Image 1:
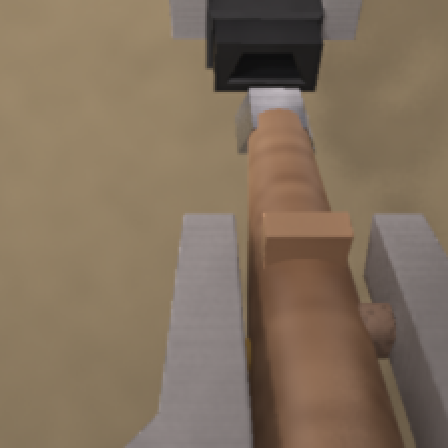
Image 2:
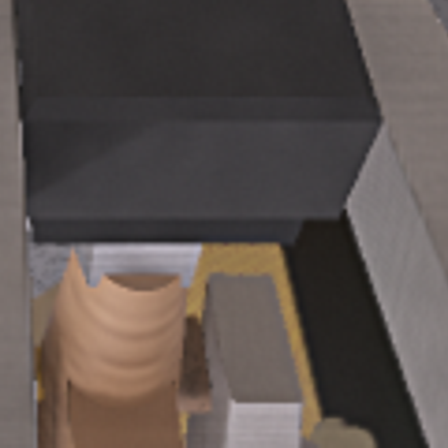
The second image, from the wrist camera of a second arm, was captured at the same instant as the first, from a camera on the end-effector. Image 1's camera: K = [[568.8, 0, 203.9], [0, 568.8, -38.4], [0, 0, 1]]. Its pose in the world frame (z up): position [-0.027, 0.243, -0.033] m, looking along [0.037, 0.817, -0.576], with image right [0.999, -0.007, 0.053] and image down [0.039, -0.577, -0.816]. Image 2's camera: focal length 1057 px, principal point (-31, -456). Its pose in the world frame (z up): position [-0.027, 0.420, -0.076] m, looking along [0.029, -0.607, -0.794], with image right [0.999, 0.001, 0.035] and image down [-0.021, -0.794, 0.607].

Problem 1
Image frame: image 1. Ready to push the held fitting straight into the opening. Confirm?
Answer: Yes. It's lined up and straight, so push it straight in.

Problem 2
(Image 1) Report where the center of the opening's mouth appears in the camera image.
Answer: (267, 68)

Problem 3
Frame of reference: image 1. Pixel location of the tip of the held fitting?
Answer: (272, 101)

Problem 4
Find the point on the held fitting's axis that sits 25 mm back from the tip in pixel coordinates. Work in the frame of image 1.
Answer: (291, 225)

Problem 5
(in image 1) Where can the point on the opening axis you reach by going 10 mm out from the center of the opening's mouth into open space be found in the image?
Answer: (272, 106)

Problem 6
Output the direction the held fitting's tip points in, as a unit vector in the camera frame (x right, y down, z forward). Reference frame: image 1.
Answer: [-0.01, -0.55, 0.84]

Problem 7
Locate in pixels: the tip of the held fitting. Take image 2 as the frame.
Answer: (143, 202)

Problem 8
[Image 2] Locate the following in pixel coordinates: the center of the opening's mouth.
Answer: (151, 156)

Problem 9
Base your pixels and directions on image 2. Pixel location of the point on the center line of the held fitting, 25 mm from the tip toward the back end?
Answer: (120, 310)

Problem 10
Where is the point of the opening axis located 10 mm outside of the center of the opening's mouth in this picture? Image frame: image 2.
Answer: (140, 209)

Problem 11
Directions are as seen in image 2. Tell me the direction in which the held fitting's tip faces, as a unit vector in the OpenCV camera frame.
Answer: [0.00, -0.81, -0.58]

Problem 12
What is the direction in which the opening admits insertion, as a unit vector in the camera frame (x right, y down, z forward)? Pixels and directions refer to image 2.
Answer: [0.00, -0.81, -0.58]

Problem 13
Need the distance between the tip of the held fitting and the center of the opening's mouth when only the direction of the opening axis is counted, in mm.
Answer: 8.6

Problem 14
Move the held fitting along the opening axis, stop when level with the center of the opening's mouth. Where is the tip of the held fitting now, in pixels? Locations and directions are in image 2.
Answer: (153, 156)

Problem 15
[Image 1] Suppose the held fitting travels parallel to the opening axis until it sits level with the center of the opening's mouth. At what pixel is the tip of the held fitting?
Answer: (268, 68)

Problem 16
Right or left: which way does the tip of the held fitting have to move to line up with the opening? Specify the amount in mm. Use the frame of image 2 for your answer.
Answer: 0.2 mm left
